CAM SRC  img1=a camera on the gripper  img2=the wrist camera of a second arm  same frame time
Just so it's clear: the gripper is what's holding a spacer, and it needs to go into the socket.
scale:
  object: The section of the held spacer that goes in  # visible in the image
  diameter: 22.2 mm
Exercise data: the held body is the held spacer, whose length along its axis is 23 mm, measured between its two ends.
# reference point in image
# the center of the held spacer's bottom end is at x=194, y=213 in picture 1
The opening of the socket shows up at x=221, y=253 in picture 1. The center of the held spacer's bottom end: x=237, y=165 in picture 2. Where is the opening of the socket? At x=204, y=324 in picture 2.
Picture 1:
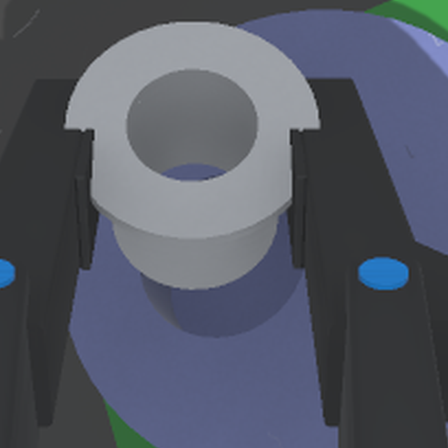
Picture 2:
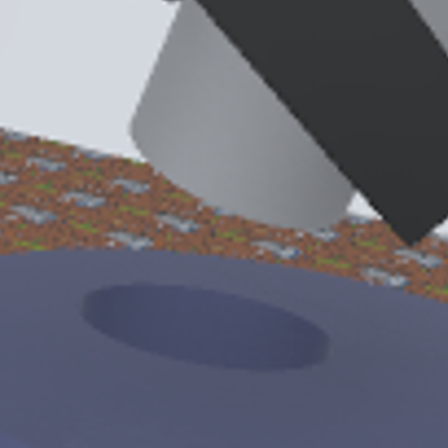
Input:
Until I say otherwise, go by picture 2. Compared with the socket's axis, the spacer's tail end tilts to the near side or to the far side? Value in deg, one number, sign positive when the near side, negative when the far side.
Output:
12
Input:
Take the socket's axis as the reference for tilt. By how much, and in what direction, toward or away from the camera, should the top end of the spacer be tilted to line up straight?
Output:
12° away from the camera
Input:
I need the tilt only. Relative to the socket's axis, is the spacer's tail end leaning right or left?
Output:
right
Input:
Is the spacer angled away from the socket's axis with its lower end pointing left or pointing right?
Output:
left
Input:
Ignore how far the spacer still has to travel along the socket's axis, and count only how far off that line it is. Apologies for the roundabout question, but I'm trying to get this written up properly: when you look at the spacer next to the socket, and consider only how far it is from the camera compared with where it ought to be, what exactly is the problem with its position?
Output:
It's too close to the camera
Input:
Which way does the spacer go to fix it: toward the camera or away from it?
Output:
Away from the camera, 1 mm.
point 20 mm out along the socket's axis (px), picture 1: x=177, y=206
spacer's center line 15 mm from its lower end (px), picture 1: x=193, y=157
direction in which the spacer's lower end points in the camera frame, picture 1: [0.00, 0.59, 0.81]
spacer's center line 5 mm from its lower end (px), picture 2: x=257, y=121
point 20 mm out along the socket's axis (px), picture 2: x=236, y=129
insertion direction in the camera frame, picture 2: [-0.11, 0.97, 0.22]
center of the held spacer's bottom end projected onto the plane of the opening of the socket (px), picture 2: x=210, y=328
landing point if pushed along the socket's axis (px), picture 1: x=230, y=253
